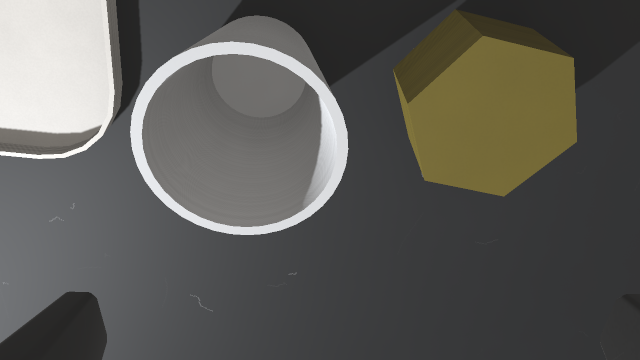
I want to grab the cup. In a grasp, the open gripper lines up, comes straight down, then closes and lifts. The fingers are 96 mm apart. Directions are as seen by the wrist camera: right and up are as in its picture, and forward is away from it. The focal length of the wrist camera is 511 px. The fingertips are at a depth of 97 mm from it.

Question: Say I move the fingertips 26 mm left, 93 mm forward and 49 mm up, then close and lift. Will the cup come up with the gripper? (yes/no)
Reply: yes
